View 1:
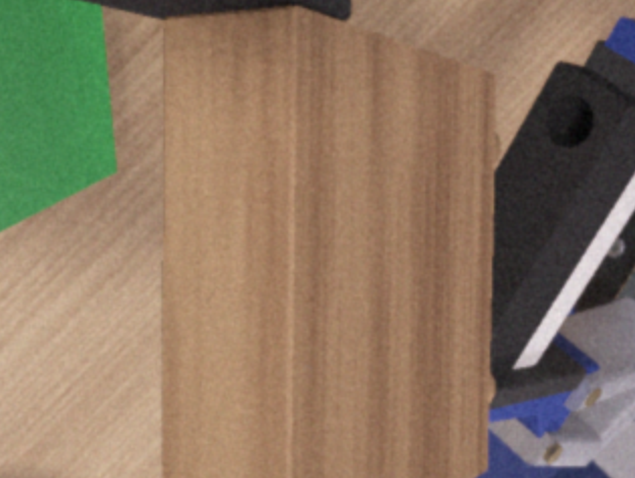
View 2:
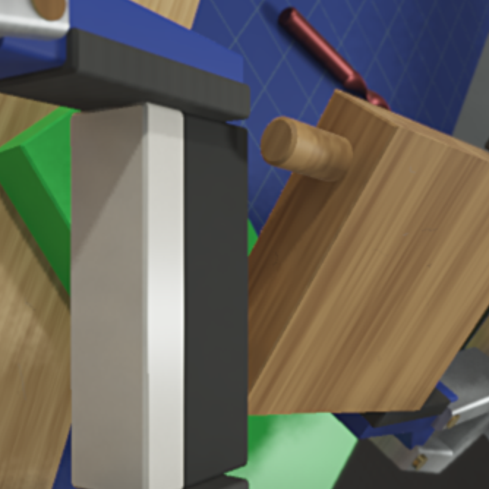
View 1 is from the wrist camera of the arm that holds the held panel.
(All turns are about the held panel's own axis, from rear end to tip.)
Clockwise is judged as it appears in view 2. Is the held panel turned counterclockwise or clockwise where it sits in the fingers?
Counterclockwise

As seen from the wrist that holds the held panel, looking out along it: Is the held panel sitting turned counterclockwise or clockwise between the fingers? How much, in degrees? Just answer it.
2° clockwise

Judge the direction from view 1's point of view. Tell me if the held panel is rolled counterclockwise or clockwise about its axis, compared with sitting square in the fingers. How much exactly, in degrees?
2° clockwise
